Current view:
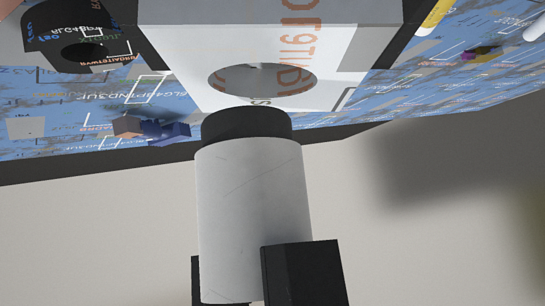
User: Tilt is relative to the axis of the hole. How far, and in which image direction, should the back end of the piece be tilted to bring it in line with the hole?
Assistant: 5° to the left
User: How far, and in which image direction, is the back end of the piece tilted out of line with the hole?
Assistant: 5° to the right
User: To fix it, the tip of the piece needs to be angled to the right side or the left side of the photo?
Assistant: It needs to be angled to the right side.
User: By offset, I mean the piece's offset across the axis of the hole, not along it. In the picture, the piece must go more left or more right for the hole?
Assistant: More right
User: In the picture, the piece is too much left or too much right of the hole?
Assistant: Too much left
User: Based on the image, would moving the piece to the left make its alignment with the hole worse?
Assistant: Yes
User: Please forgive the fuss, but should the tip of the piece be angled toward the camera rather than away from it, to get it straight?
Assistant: Yes
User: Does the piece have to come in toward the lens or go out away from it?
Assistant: in
